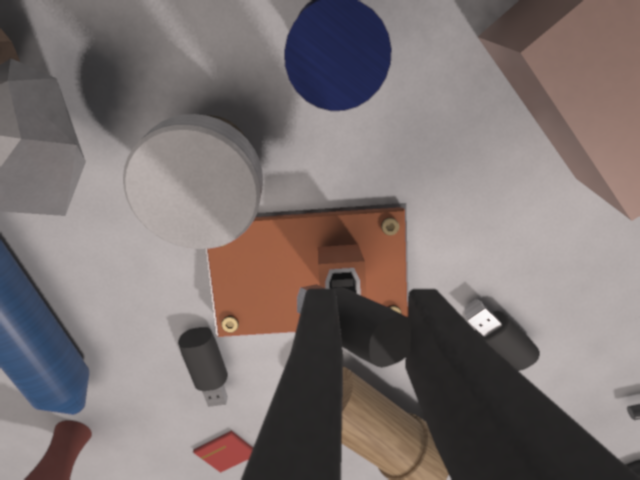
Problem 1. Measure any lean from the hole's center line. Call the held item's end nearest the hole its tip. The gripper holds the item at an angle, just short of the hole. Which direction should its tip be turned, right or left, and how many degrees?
Right, 33 degrees
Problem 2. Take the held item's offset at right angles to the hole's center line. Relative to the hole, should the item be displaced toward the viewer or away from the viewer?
Toward the viewer
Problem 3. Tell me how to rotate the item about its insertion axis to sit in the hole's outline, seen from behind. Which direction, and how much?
Counterclockwise, 4 degrees
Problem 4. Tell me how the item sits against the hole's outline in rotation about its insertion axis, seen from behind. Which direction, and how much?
Clockwise, 4 degrees
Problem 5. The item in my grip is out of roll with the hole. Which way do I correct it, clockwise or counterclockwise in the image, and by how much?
Counterclockwise, by 4°.
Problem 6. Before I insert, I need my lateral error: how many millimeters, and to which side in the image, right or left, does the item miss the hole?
10.5 mm, left
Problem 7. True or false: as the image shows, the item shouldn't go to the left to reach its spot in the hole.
True
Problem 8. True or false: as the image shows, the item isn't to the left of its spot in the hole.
False
